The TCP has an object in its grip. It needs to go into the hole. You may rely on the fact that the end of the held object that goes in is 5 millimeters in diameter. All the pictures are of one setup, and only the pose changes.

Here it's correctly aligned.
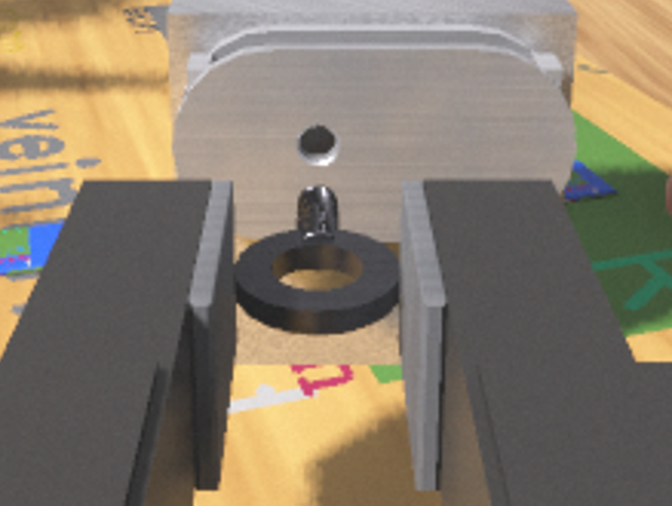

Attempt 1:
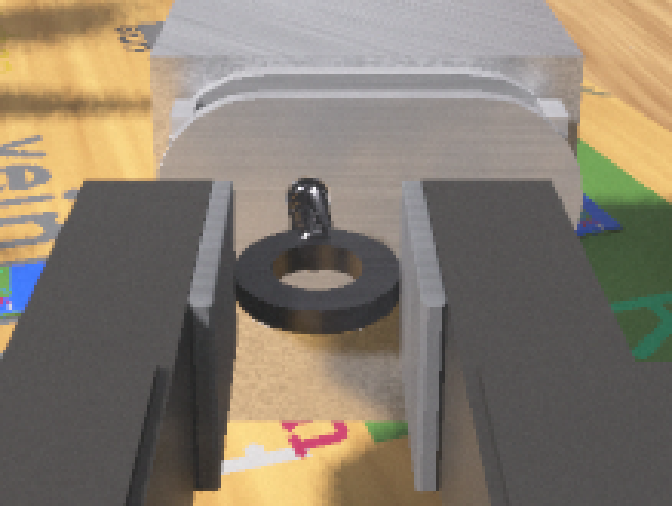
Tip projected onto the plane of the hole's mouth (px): (308, 176)
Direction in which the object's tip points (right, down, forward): [-0.06, -0.30, 0.95]

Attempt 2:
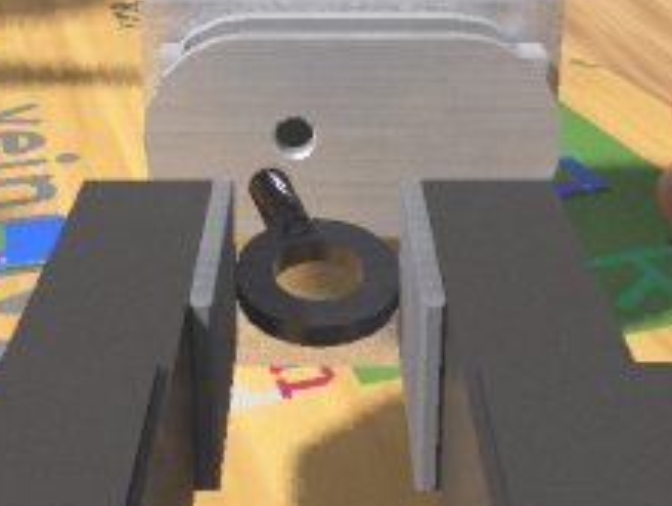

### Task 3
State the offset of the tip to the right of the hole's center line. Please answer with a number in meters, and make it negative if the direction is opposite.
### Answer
-0.003
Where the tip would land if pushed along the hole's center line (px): (271, 139)
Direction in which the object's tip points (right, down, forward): [-0.33, -0.46, 0.83]

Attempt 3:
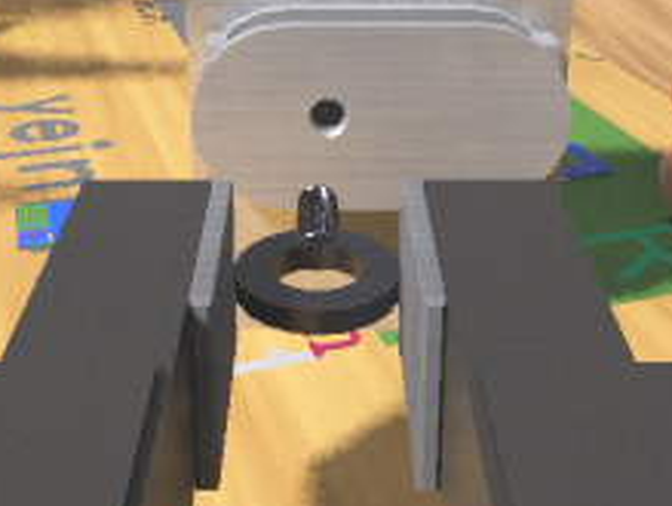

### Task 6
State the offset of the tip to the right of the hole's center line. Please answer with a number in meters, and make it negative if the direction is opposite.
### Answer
-0.002
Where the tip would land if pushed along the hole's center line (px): (317, 118)
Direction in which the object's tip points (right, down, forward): [0.00, -0.31, 0.95]
